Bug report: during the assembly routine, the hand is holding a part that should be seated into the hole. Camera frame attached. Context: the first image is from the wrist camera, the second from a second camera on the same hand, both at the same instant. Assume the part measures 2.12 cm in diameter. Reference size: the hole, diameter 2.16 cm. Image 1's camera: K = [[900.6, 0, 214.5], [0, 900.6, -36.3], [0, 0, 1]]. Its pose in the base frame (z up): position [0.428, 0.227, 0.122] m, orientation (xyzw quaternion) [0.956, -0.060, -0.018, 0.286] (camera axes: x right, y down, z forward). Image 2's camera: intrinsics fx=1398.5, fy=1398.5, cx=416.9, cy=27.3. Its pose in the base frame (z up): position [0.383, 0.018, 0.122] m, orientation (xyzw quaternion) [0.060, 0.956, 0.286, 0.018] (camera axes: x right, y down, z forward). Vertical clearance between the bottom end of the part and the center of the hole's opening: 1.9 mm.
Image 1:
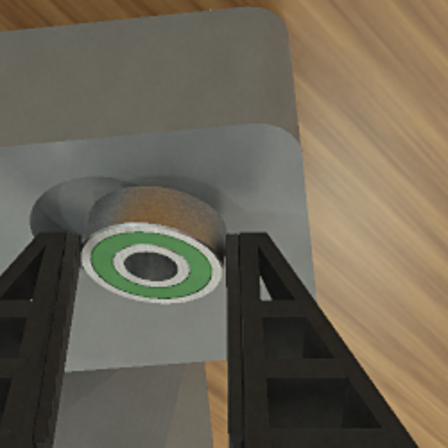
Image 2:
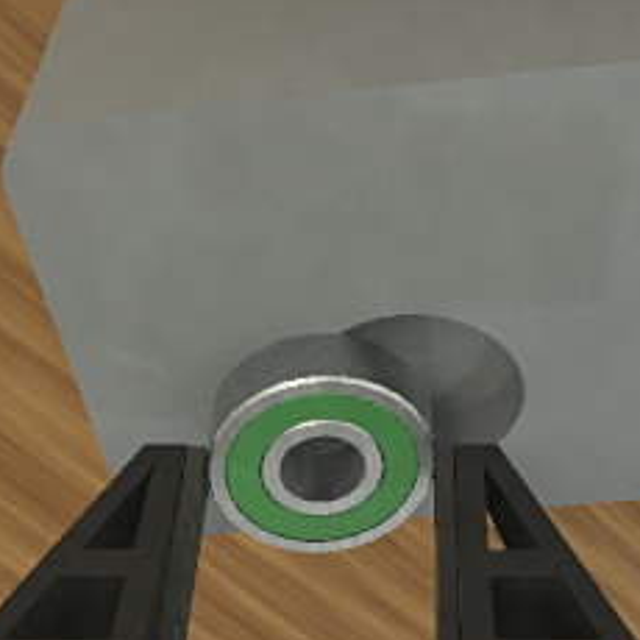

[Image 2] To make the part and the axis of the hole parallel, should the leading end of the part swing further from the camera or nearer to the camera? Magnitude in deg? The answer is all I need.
Nearer, 8°

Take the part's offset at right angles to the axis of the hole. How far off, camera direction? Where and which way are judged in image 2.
2.1 mm too far from the camera.

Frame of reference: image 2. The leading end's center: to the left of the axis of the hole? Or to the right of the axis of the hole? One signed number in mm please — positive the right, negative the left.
-8.9

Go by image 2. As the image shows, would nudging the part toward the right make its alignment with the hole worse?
No

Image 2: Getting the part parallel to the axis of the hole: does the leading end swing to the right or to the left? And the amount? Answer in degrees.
Right, 5°

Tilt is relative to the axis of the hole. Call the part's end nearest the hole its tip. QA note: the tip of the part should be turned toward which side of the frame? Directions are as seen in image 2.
Right
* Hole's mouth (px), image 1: [100, 226]
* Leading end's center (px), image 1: [157, 228]
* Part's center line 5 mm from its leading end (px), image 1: [152, 258]
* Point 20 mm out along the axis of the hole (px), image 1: [84, 343]
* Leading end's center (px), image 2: [320, 422]
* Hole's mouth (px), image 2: [413, 395]
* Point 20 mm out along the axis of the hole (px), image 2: [412, 576]
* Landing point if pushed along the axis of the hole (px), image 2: [321, 407]
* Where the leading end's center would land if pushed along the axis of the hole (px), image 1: [158, 218]

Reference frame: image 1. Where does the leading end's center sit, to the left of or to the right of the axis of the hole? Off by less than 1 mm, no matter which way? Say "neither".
Right

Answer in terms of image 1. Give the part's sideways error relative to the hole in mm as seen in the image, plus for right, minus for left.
+8.7 mm

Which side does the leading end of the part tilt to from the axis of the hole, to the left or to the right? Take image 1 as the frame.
Right

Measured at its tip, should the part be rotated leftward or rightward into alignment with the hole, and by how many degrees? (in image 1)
Leftward, 5°

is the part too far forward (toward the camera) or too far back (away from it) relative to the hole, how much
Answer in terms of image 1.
too far forward, 2.7 mm

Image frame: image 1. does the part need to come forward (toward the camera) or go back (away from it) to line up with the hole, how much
back, 2.7 mm
